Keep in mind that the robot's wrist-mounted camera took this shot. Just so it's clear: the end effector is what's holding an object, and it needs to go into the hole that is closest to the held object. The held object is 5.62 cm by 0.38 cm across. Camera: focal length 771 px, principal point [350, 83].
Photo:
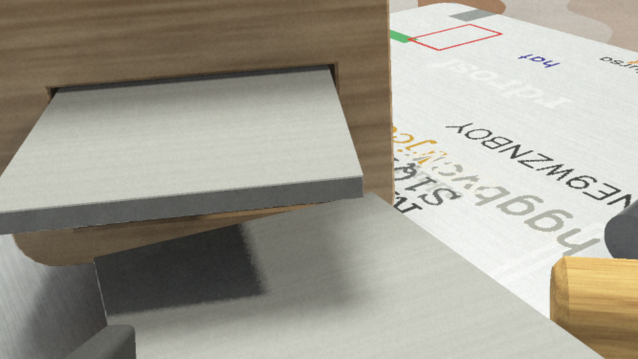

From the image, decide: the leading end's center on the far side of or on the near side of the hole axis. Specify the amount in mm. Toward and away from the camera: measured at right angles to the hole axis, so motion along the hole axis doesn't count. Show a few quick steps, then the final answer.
Leading end at [243, 231], hole at [210, 203]
Gap along the axis ≈ 19.1 mm
Pushed straight in, it lands at [243, 186]
Its miss has a component of 17.8 px to the near side
Scale that way ≈ 4.08 px/mm
Offset = 17.8 / 4.08 = 4.4 mm
Answer: 4.4 mm to the near side

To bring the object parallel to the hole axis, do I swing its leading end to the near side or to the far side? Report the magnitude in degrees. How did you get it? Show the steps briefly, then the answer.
Leading end at [243, 231]
30 mm back along its center line: [291, 295]
If it were straight, that would be at [242, 327]
The difference has a component of 26.8 px to the near side
At about 5.28 px/mm, that's 26.8 / 5.28 = 5.1 mm
Its back end leans asin(5.1 / 30) = 10° that way, so its leading end points to the far side
Answer: 10° to the near side

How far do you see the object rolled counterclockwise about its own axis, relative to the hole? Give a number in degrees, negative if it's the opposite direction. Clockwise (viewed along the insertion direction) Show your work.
Across its leading end, its midline runs from [94, 266] to [372, 200]
Matched to the hole, that would run from [94, 266] to [372, 200]
So it's rolled about 0°
Answer: 0

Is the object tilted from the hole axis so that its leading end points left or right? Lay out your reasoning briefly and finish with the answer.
Leading end at [243, 231]
30 mm back along its center line: [291, 295]
If it were straight, that would be at [242, 327]
The difference has a component of 47.7 px right
At about 6.24 px/mm, that's 47.7 / 6.24 = 7.6 mm
Its back end leans asin(7.6 / 30) = 15° that way, so its leading end points left
Answer: left

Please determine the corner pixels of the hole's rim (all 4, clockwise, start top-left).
[71, 204], [341, 177], [342, 202], [76, 229]

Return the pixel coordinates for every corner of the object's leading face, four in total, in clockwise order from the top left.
[93, 257], [371, 191], [373, 208], [96, 276]

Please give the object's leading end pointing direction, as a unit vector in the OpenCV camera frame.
[-0.39, -0.17, 0.91]

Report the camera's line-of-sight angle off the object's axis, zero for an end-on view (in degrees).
26

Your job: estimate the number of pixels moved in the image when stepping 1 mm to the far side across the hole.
4.1
